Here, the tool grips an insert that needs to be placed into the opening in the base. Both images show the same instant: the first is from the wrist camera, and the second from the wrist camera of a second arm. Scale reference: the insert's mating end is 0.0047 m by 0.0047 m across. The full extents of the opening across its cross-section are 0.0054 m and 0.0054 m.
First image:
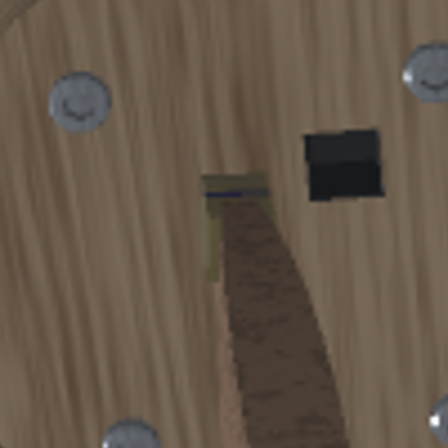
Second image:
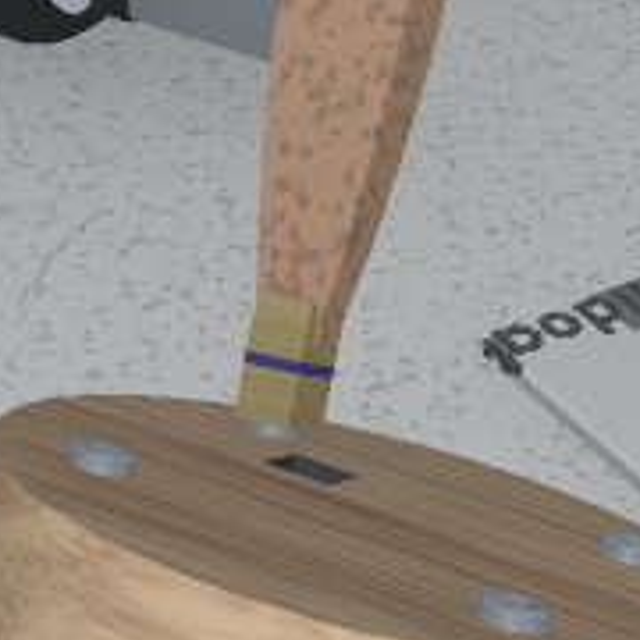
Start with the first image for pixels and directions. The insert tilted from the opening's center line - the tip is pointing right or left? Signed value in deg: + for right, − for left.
-6
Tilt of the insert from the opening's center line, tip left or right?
Left
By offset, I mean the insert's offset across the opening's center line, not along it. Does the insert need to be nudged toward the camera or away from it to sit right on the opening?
Toward it
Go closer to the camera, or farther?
Closer.
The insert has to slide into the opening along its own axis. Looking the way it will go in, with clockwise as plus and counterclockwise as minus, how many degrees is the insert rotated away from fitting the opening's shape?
+7°
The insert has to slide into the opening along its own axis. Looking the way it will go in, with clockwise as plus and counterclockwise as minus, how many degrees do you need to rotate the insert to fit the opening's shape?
-7°
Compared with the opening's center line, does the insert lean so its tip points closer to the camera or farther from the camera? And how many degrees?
Farther, 7°
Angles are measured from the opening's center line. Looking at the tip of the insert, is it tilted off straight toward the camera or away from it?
Away
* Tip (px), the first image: [232, 202]
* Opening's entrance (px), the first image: [344, 165]
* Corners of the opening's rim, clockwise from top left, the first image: [306, 136], [376, 130], [382, 193], [312, 199]
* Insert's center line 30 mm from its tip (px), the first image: [267, 389]
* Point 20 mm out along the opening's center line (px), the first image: [349, 301]
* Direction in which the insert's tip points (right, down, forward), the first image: [-0.13, -0.26, 0.96]
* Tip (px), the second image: [277, 423]
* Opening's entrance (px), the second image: [311, 469]
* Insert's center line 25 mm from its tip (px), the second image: [344, 85]
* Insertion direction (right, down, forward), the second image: [-0.23, 0.96, 0.14]
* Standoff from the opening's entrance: 4 mm
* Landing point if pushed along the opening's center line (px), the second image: [263, 482]
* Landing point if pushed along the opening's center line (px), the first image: [235, 175]
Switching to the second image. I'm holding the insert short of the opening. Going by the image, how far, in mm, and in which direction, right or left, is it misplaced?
3 mm, left
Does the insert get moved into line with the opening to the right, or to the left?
right
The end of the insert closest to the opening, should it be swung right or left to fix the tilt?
It should be swung left.
